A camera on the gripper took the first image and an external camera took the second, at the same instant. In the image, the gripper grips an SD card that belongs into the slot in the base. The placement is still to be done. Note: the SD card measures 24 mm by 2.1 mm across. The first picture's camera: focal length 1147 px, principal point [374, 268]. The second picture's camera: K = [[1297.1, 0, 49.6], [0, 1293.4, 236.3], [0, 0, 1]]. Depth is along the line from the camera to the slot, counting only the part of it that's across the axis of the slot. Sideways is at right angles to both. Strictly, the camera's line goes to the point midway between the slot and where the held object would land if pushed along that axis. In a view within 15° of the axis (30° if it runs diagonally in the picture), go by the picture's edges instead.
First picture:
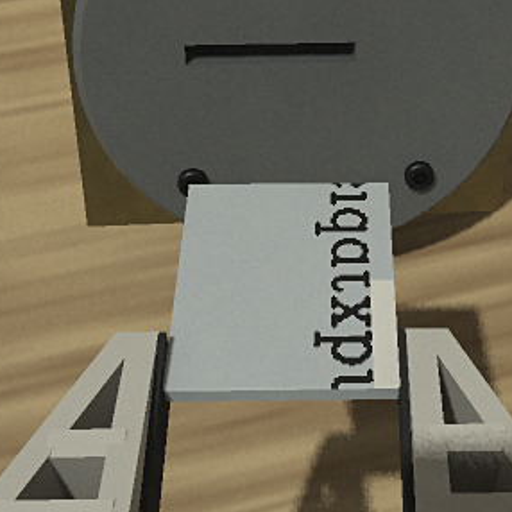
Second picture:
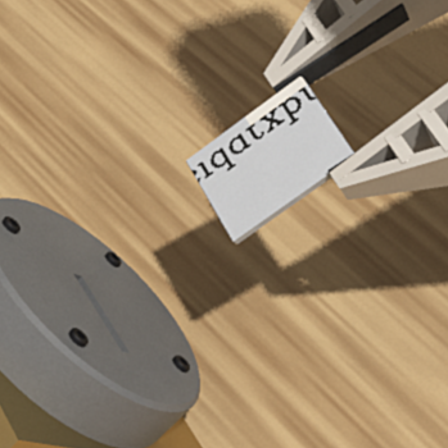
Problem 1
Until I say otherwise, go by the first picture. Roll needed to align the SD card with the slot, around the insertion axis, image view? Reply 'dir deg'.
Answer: cw 3

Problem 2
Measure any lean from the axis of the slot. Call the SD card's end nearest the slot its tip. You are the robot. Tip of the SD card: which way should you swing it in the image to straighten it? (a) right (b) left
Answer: b

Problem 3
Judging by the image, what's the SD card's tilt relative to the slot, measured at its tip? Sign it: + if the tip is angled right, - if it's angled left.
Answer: 7°

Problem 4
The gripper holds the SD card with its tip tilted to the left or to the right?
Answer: The tip is tilted to the right.

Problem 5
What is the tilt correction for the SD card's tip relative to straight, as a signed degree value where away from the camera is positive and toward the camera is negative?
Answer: +8°
